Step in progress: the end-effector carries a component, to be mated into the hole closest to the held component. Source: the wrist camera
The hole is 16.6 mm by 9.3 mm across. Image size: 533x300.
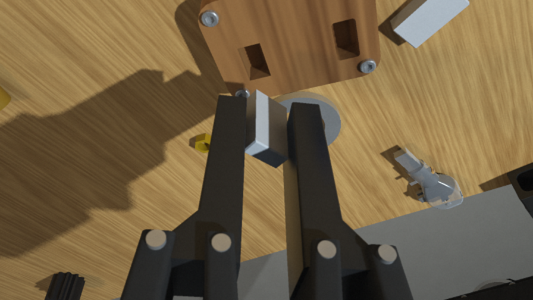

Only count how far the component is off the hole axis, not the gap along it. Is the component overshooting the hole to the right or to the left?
right

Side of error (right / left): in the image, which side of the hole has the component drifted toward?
Right

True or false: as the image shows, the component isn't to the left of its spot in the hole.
True

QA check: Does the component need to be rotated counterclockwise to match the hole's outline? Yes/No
No

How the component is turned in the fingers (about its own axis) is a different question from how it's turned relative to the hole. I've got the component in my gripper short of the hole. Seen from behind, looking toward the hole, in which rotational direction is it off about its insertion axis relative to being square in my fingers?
Clockwise

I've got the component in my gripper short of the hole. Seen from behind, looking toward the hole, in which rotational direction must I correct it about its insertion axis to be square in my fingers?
Counter-clockwise

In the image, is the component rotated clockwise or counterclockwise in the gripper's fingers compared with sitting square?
clockwise

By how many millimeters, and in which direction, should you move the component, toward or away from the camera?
0.9 mm toward the camera

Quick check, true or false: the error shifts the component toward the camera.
False

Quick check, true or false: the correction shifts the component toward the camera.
True
